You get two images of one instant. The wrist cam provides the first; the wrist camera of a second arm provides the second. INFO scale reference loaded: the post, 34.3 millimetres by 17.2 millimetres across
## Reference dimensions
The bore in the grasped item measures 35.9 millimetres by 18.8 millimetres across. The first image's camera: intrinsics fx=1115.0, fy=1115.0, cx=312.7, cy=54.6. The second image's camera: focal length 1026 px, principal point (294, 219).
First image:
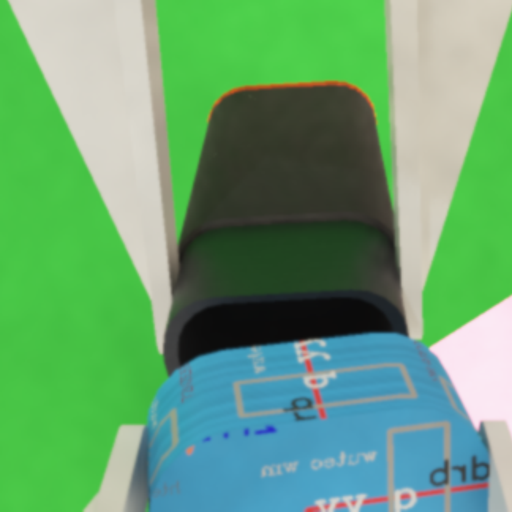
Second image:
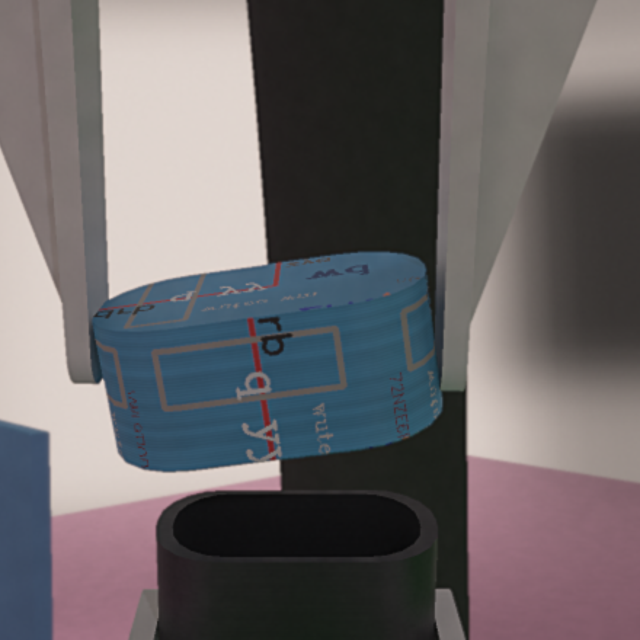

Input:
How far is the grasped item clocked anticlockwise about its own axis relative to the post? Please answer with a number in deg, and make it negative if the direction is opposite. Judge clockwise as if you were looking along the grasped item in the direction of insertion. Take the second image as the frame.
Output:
-1

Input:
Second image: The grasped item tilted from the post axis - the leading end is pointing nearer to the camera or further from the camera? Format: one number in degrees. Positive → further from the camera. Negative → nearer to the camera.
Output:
-1

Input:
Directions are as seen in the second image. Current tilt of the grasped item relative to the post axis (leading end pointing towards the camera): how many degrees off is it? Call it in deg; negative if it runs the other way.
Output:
1

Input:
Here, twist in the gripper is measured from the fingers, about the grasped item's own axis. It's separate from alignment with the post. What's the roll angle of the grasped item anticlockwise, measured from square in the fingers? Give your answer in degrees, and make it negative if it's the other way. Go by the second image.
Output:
1

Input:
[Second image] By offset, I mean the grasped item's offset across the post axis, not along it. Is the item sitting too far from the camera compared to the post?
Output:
Yes

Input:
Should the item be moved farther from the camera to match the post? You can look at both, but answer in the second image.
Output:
No
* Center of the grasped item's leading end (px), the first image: (302, 418)
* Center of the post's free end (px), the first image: (286, 349)
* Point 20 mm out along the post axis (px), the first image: (284, 435)
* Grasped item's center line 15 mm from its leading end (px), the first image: (321, 493)
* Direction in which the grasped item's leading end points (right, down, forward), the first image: [-0.16, -0.27, 0.95]
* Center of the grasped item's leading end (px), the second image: (279, 421)
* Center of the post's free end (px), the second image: (296, 523)
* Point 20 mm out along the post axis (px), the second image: (296, 369)
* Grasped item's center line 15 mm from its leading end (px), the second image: (261, 304)
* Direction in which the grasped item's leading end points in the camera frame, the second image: [0.15, 0.97, 0.20]
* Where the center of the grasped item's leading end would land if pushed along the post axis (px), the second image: (280, 510)
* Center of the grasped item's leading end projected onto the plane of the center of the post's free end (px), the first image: (302, 368)
